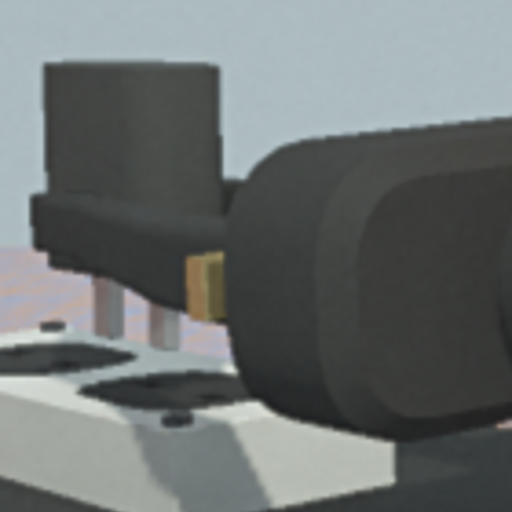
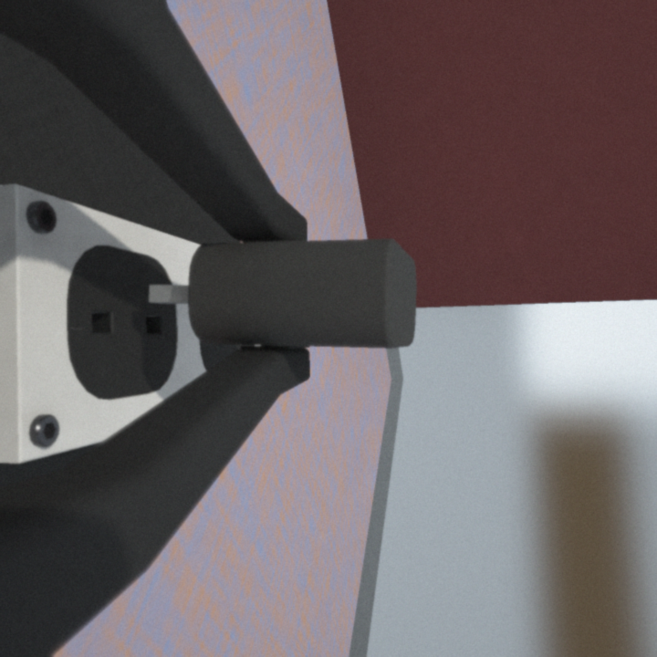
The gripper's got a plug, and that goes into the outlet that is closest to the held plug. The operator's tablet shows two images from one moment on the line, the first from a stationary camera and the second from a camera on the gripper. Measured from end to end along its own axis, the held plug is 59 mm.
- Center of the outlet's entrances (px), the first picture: (180, 389)
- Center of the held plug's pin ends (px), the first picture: (136, 343)
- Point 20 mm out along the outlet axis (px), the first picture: (175, 296)
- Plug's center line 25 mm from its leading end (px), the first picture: (133, 225)
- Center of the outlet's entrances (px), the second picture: (130, 323)
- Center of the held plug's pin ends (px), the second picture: (178, 297)
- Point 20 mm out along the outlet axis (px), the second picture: (201, 321)
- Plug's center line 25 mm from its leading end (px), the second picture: (268, 297)
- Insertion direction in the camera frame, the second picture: [-0.96, 0.02, 0.27]
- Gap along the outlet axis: 10 mm
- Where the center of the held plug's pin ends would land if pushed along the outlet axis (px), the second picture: (143, 299)
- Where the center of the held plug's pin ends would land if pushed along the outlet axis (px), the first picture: (139, 391)
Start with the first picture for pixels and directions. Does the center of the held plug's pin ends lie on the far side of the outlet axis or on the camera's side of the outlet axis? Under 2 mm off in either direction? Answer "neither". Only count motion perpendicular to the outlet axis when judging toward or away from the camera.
neither
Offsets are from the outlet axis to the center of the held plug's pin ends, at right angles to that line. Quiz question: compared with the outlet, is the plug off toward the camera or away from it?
Away from it
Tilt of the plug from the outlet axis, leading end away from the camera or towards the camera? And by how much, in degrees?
1 deg towards
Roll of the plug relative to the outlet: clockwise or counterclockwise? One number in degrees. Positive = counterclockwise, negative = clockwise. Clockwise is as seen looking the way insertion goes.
0
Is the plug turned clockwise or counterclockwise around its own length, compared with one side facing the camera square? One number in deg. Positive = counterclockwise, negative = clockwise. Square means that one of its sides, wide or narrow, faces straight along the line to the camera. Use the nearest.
32
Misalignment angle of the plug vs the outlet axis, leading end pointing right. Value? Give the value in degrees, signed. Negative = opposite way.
-2
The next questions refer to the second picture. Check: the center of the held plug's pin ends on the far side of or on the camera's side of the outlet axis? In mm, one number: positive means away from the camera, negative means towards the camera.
6
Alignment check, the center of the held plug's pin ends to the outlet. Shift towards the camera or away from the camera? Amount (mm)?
6 mm towards
